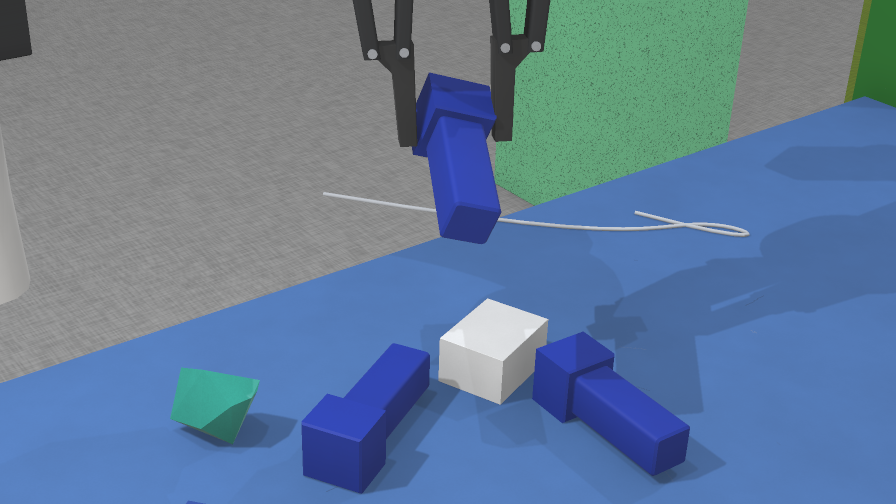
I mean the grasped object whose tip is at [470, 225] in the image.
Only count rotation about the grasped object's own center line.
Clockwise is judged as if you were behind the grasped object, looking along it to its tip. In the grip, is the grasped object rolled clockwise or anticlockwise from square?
anticlockwise
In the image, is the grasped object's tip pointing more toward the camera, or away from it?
toward
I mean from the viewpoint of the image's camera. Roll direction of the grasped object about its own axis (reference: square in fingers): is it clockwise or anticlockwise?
clockwise
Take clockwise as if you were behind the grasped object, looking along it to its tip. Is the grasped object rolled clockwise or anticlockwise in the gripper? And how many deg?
anticlockwise, 18.5°
